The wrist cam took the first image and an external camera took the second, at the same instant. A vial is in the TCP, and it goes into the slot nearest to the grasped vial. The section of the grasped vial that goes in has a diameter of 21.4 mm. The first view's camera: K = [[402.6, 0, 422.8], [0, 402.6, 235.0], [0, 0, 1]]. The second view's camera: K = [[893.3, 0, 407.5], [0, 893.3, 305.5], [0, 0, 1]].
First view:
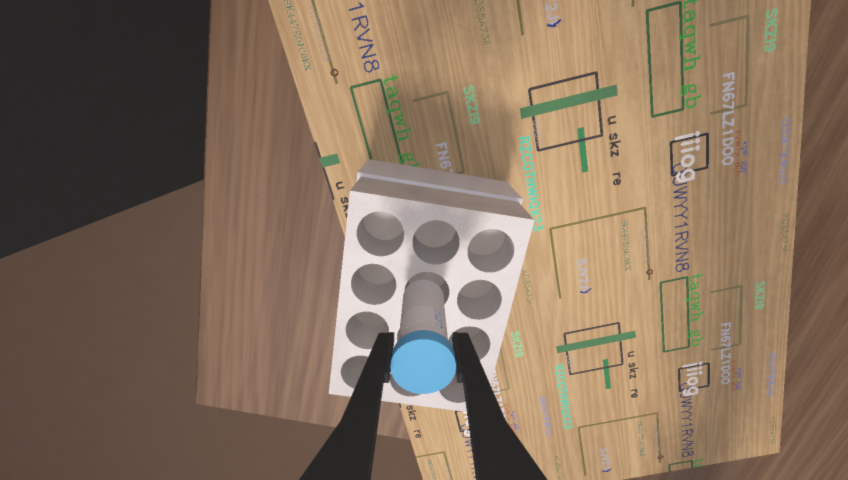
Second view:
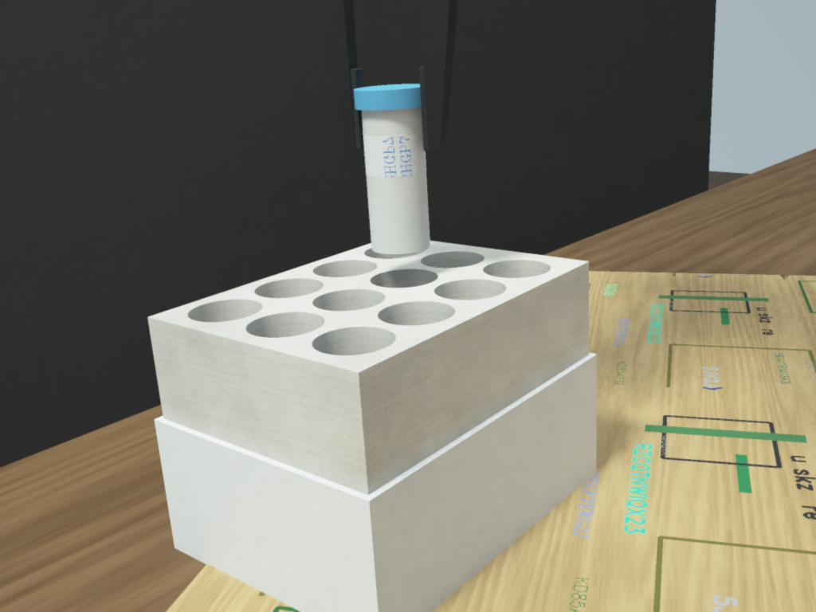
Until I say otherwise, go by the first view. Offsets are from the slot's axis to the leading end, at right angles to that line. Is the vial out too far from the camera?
No

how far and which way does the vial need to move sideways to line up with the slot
1.9 mm right

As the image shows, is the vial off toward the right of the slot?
No
